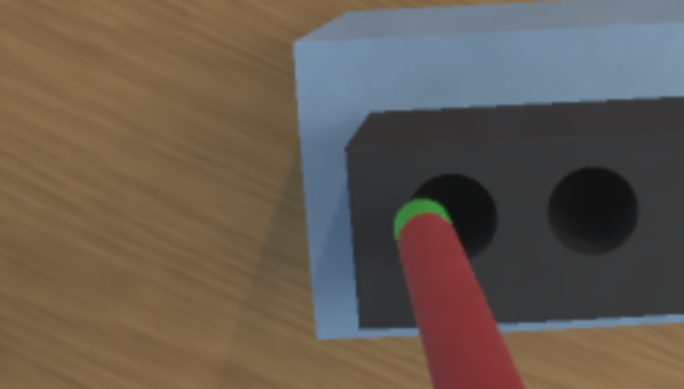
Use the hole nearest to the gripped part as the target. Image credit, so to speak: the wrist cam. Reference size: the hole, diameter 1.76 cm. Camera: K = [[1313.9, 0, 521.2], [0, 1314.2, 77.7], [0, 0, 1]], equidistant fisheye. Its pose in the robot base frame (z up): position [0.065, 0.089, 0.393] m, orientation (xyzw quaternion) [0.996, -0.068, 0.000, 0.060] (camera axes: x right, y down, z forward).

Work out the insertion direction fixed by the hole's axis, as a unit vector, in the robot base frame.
[0.00, 0.00, -1.00]

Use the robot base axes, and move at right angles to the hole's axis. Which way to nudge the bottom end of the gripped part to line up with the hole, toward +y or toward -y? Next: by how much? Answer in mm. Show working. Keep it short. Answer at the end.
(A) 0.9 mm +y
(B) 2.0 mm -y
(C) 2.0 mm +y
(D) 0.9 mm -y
Move to the right ≈ 5.4 mm, along [0.99, -0.14, 0.00]
Move toward the bottom of the picture ≈ 0.1 mm, along [-0.14, -0.99, 0.00]
y: 5.4 × -0.14 + 0.1 × -0.99 = -0.9 mm
Answer: D

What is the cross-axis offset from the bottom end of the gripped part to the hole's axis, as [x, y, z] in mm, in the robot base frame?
[5.3, -0.9, 0.0]

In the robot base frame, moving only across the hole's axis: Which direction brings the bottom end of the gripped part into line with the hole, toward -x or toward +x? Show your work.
Move to the right ≈ 5.4 mm, along [0.99, -0.14, 0.00]
Move toward the bottom of the picture ≈ 0.1 mm, along [-0.14, -0.99, 0.00]
x: 5.4 × 0.99 + 0.1 × -0.14 = 5.3 mm
Answer: +x

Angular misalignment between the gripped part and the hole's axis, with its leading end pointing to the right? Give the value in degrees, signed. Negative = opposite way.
-8

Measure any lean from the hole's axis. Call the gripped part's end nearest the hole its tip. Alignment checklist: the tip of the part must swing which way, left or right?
right

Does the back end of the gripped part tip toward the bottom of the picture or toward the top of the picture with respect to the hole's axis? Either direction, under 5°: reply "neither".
neither
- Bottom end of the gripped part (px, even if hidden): (421,225)
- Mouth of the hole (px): (452,218)
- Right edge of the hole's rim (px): (497,218)
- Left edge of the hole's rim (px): (406,218)
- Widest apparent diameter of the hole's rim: 91 px
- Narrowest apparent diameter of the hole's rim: 88 px
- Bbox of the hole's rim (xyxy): [406, 173, 497, 262]
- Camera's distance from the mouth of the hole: 25.3 cm
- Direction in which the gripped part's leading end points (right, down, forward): [-0.15, -0.11, 0.98]
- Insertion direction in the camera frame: [-0.01, -0.12, 0.99]
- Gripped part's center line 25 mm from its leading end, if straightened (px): (411,259)
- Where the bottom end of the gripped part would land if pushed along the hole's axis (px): (424,217)
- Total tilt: 8°
